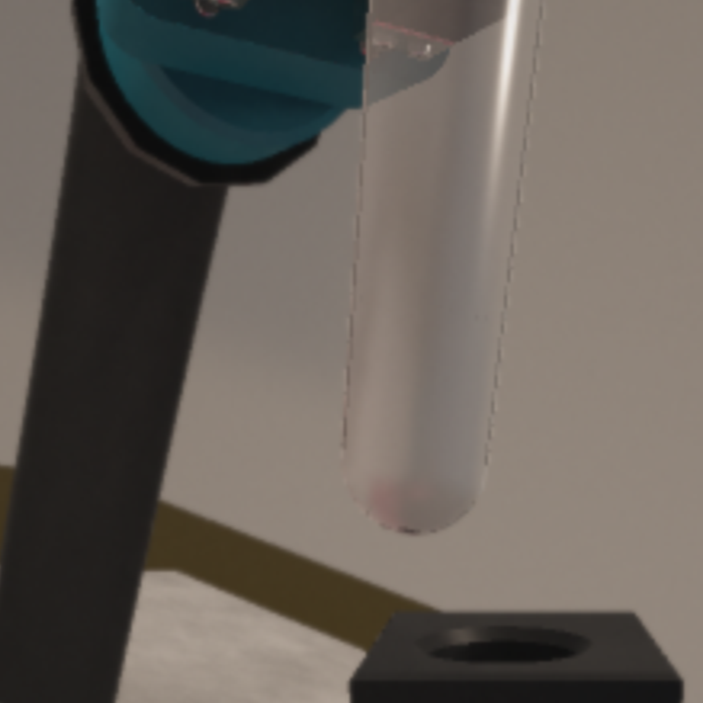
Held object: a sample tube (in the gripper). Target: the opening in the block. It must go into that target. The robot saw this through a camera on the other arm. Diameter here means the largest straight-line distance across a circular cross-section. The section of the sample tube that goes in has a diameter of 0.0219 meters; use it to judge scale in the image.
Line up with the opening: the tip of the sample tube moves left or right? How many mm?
Right, 14.1 mm
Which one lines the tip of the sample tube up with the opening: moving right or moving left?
Right
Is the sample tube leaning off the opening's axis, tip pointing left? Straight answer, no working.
Yes
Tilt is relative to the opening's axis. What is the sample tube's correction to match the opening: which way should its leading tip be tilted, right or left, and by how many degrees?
Right, 7 degrees
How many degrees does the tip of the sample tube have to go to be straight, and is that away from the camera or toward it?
7°, toward the camera
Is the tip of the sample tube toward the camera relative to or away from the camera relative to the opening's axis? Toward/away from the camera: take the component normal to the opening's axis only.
Away
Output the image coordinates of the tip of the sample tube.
(408, 532)
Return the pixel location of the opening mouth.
(502, 643)
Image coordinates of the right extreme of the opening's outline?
(578, 642)
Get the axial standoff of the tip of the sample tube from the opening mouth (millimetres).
15.7 mm
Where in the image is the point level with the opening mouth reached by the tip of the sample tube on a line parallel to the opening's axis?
(411, 632)
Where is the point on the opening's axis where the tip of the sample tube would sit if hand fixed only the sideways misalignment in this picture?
(502, 537)
